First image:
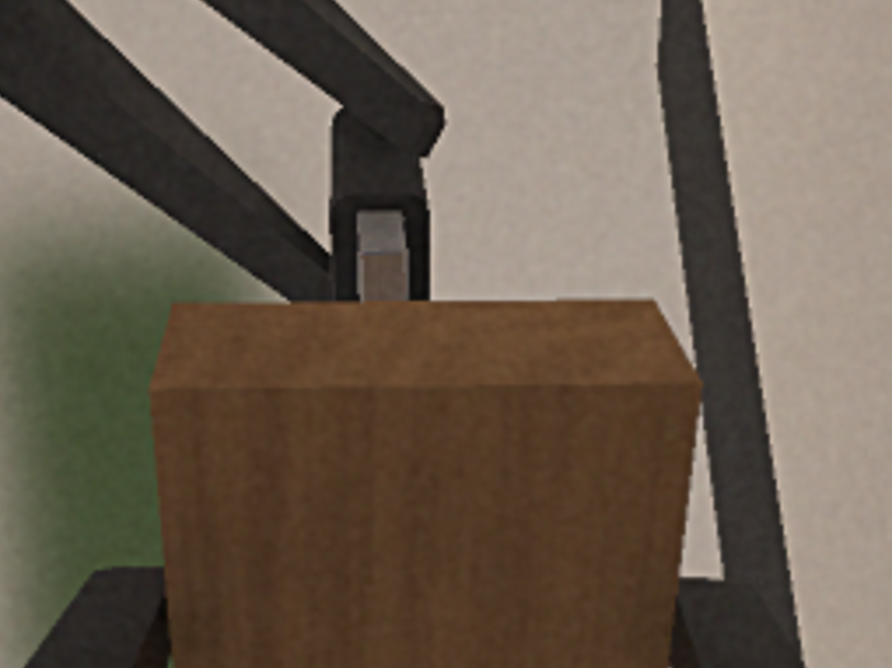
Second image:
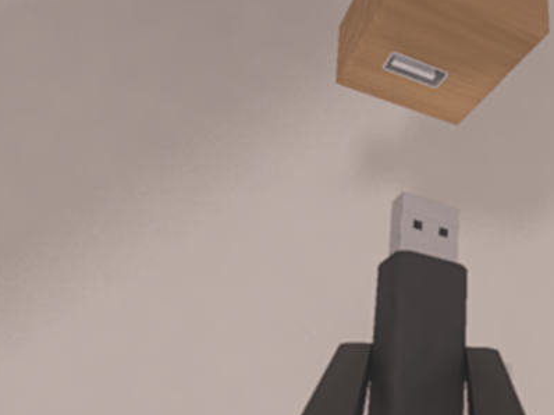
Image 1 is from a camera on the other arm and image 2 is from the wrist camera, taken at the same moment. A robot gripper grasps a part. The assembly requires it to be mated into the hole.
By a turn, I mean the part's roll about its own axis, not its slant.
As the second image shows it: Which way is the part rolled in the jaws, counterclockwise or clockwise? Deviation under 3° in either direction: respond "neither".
Clockwise
